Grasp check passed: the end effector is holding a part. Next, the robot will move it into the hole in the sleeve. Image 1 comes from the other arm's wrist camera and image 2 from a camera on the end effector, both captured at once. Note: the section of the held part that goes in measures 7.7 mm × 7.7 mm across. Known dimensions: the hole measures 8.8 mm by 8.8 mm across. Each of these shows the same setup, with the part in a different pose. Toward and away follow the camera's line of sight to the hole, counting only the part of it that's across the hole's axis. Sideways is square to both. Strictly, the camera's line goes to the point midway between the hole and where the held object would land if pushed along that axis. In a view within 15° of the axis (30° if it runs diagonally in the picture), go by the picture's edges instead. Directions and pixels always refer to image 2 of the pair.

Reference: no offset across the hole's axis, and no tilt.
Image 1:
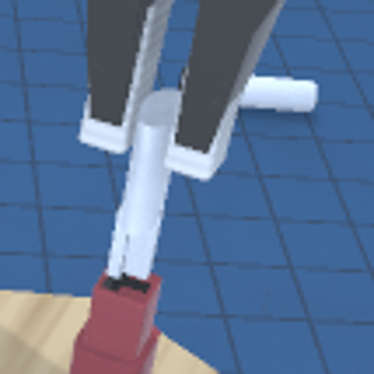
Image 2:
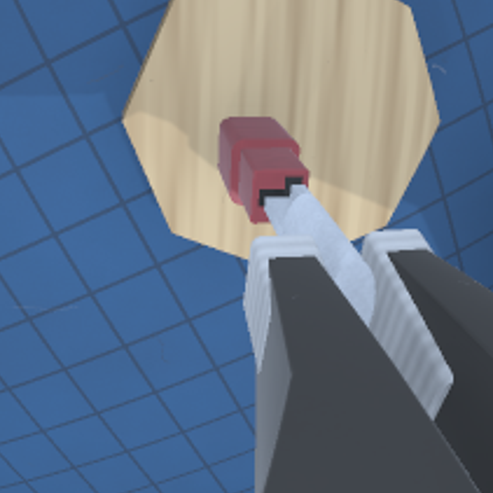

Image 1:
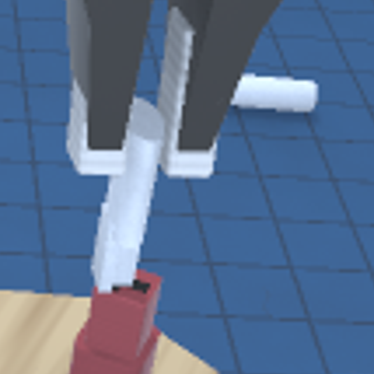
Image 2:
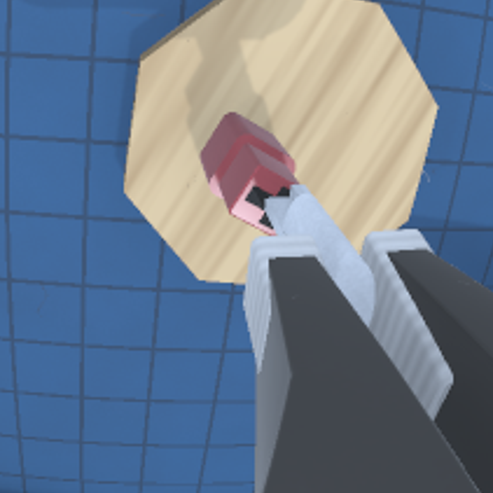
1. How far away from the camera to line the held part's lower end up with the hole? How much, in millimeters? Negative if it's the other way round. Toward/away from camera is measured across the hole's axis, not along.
-1.8
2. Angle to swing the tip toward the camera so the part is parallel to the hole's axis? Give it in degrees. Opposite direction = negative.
0.0
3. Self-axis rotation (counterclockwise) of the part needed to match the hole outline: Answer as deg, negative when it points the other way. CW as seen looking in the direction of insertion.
-31.1
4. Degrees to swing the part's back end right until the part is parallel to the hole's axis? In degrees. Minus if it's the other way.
0.0
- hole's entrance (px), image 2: [267, 202]
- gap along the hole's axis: 0.2 mm
